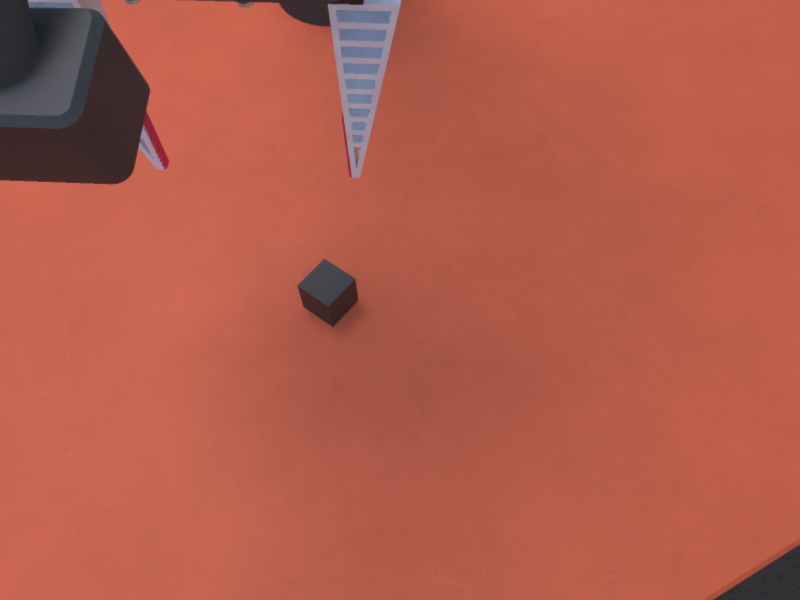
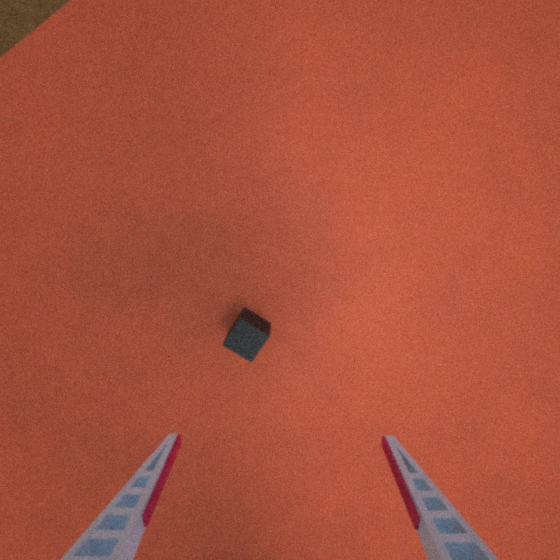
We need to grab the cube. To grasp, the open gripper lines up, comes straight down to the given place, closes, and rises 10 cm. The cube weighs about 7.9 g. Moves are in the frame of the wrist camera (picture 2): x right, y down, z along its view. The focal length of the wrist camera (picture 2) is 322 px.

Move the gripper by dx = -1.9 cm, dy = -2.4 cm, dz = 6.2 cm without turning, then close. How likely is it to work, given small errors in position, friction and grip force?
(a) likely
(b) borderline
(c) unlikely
c

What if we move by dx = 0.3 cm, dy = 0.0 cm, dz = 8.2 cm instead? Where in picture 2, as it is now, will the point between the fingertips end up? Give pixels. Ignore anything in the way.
(285, 376)

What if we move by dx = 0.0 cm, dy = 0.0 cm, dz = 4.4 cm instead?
(280, 397)

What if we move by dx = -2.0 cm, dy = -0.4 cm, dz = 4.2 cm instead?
(241, 391)

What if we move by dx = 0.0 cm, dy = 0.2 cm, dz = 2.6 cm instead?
(281, 416)

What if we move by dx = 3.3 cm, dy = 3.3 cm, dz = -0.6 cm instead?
(371, 537)

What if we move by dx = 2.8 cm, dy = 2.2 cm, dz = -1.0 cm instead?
(360, 514)
